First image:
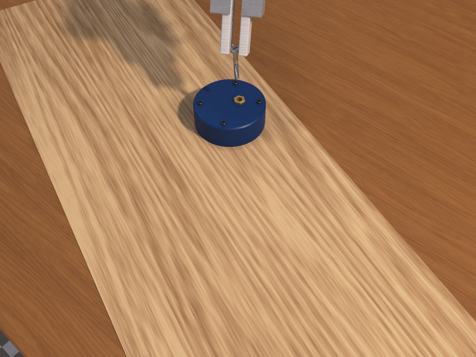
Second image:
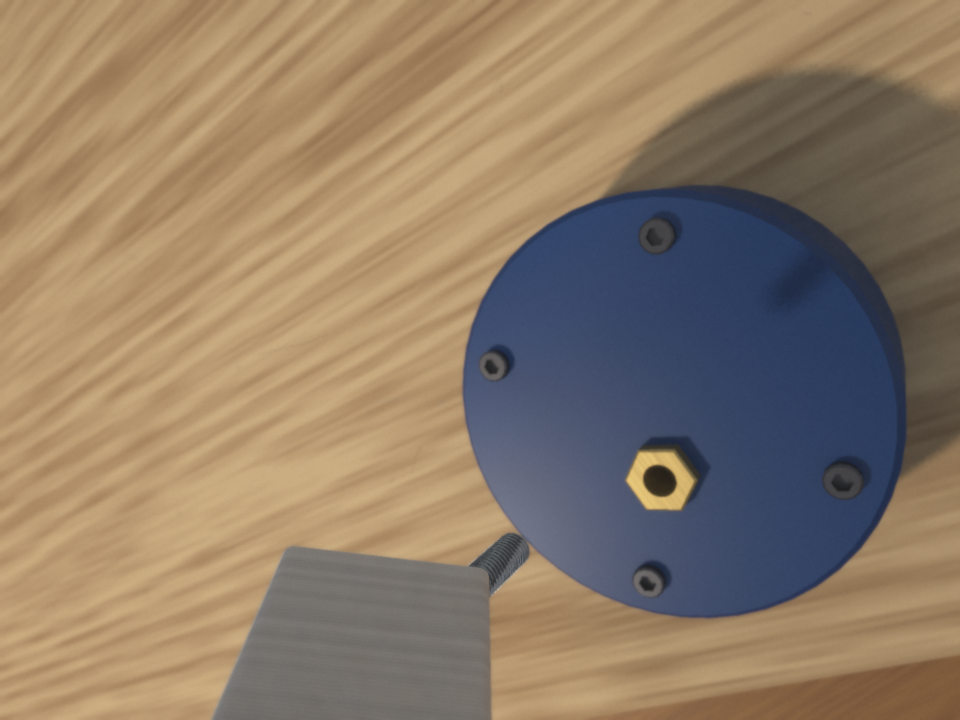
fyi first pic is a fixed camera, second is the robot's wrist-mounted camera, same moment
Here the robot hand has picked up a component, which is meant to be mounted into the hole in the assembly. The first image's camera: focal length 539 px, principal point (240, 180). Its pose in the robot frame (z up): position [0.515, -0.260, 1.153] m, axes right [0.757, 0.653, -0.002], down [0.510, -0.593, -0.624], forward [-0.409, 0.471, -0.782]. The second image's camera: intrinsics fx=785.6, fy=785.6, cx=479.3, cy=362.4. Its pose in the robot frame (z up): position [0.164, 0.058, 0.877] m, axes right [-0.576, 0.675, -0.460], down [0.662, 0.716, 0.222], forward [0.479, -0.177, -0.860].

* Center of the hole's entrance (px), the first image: (239, 99)
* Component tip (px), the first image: (236, 78)
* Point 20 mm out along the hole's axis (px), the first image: (239, 85)
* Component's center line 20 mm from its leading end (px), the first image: (235, 62)
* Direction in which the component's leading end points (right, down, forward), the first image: [0.05, 0.63, 0.78]
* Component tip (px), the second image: (514, 548)
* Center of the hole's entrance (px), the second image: (659, 480)
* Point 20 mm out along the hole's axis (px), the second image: (626, 525)
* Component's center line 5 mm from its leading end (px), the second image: (499, 562)
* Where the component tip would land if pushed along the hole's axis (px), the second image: (603, 458)
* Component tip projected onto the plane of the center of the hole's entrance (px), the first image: (237, 105)

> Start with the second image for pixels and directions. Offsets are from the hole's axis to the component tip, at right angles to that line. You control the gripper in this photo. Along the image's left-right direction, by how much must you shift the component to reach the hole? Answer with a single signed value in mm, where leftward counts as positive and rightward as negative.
-10.6 mm

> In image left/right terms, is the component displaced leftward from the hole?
Yes

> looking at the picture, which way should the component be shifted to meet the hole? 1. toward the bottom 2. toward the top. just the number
1

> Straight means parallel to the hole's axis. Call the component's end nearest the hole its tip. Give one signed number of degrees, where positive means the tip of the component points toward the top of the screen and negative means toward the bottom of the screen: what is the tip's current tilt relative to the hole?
-2

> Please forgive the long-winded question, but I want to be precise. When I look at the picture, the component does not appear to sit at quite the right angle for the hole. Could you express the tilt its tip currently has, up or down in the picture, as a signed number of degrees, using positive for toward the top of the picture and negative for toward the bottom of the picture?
-2°

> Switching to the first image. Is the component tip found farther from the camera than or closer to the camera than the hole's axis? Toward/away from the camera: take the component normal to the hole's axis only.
Closer

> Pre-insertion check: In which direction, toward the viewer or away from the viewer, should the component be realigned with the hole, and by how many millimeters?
Away from the viewer, 10.5 mm
